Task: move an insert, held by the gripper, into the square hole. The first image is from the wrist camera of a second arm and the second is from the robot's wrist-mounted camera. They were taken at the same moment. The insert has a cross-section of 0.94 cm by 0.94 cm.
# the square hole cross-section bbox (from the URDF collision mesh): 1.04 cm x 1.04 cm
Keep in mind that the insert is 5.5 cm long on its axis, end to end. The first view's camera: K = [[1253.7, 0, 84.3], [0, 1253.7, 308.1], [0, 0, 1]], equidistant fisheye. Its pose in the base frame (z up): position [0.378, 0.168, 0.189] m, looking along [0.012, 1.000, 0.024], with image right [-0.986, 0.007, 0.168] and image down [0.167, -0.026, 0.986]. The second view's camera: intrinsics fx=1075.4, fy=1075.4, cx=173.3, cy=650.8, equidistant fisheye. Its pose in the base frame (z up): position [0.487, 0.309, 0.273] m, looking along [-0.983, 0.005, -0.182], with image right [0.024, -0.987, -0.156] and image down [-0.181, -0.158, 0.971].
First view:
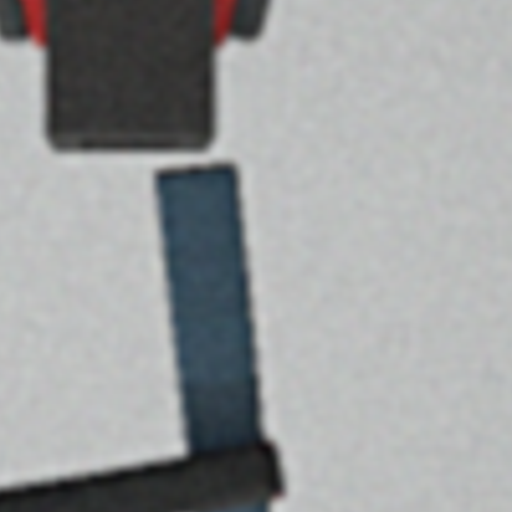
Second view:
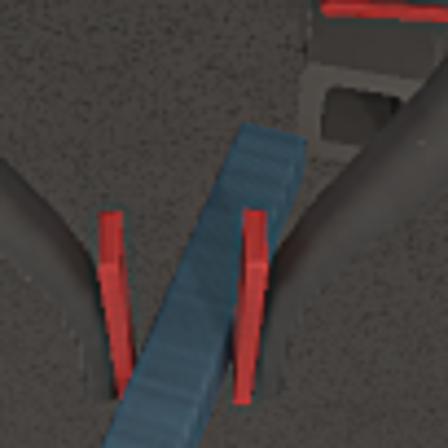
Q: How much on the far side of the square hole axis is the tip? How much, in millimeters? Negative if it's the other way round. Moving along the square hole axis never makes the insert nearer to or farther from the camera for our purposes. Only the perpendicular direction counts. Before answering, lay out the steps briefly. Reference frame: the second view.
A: The second view: tip at [272, 150], square hole at [360, 119]
The first view: tip at [195, 168], square hole at [130, 145]
Let g be the gap along the axis, d the offset away from the second view's camera, and s the offset to the right in the second view
s ≈ -11.4 mm
In the second view it looks 5.5 mm out along the axis: 0.65 g + 0.76 d + 0.04 s = 5.5
In the first view it looks 2.6 mm out along the axis: 0.99 g - 0.1 s = 2.6
Solving: g = 1.5 mm, d = 6.6 mm
Answer: +6.6
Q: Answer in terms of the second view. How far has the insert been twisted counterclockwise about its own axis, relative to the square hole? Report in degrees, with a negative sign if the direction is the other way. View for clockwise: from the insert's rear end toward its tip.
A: +3
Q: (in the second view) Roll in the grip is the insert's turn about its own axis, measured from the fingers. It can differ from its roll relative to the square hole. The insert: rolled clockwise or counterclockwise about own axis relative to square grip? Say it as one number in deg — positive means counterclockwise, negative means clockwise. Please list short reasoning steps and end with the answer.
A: Across its tip, its midline runs from [239, 142] to [305, 159]
Square in the fingers, that would run from [239, 142] to [305, 160]
So it's rolled about 2° counterclockwise
Answer: +2
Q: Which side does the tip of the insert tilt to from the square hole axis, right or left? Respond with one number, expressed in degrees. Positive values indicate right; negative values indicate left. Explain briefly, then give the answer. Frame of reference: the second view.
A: Tip at [272, 150]
30 mm back along its center line: [201, 320]
If it were straight, that would be at [248, 314]
The difference has a component of 47.1 px left
At about 8.09 px/mm, that's 47.1 / 8.09 = 5.8 mm
Its rear end leans asin(5.8 / 30) = 11° that way, so its tip points right
Answer: +11
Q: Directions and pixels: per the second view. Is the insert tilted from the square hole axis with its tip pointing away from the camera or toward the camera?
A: Toward
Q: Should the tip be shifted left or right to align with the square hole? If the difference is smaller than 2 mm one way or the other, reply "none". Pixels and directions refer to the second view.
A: Right
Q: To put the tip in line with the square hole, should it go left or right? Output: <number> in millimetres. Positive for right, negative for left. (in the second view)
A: +11.4
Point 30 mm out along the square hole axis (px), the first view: [131, 437]
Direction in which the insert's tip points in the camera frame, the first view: [-0.13, -0.97, -0.21]
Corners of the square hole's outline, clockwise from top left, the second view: [326, 84], [405, 97], [391, 152], [317, 140]
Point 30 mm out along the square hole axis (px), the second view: [347, 282]
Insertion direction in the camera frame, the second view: [0.15, -0.93, 0.34]
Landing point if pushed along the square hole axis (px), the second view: [273, 143]
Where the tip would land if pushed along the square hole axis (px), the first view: [195, 155]
